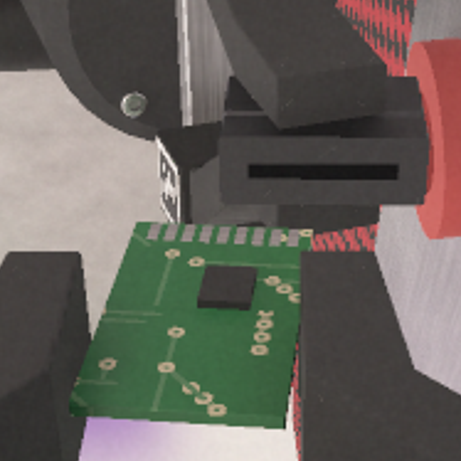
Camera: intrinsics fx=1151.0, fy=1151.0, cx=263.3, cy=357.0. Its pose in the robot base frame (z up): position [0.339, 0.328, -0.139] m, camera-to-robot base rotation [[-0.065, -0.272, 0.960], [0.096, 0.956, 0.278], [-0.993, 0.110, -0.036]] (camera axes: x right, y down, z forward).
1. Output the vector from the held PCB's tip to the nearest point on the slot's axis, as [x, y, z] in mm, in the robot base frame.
[1.5, 8.5, -11.2]
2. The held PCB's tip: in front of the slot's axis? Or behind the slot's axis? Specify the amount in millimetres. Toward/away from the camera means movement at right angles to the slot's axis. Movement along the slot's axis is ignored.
7.2 mm in front
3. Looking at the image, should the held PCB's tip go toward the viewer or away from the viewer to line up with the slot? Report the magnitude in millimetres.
7.2 mm away
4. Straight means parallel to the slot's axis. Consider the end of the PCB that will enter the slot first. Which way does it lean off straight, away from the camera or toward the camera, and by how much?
Toward the camera, 2.1°
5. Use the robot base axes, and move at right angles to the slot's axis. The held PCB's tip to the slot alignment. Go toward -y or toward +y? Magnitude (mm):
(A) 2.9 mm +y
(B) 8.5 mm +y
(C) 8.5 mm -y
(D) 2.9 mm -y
B
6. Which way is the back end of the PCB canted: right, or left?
It's canted left.
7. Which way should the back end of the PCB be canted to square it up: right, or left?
It should be canted right.
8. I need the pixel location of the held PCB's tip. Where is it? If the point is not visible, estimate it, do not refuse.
(224, 230)
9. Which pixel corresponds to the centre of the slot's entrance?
(323, 171)
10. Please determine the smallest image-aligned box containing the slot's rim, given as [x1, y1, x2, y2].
[247, 163, 399, 180]
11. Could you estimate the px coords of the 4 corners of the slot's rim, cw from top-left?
(247, 163), (399, 164), (398, 180), (248, 178)
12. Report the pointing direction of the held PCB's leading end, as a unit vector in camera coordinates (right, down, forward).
[0.11, -0.61, 0.79]
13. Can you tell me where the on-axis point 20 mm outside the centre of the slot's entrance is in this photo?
(324, 243)
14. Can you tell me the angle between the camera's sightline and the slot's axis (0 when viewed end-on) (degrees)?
26.7
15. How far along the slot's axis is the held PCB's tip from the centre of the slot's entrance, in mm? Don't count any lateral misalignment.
30.7 mm
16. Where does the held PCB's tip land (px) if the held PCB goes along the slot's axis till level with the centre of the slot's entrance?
(238, 119)
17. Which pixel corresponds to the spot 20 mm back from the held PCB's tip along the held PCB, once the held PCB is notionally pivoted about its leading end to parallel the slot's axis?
(212, 328)
